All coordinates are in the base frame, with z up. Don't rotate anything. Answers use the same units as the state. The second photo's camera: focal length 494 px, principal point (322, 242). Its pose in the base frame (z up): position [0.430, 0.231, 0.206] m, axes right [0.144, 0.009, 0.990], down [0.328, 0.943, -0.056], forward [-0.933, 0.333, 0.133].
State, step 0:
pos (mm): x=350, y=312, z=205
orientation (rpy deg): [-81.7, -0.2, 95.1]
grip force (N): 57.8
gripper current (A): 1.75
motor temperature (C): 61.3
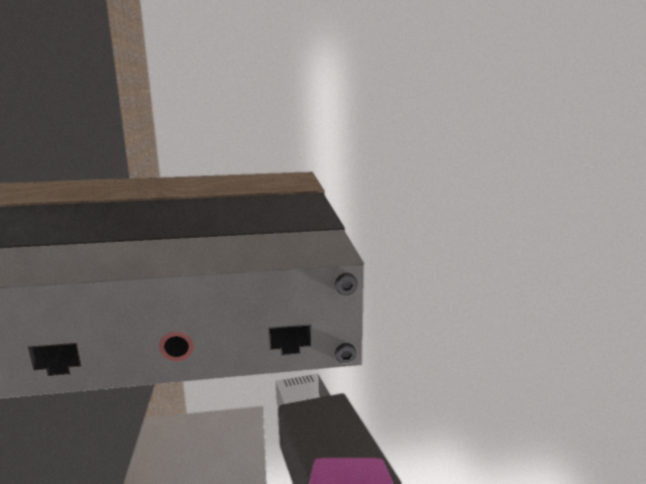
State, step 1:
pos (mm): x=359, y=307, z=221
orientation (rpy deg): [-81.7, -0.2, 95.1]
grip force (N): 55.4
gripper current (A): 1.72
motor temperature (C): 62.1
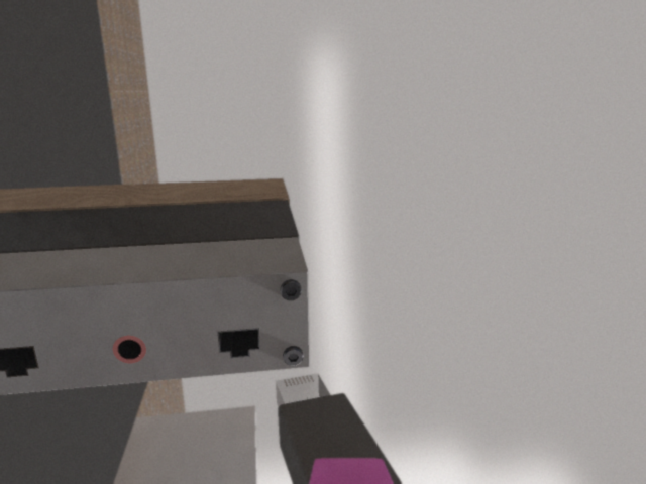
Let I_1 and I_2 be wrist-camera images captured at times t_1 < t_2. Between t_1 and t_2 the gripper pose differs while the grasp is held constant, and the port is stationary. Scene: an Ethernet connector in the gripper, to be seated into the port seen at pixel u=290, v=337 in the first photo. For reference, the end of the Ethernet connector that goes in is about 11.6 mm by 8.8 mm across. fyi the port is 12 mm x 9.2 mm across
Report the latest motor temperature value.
62.1 C
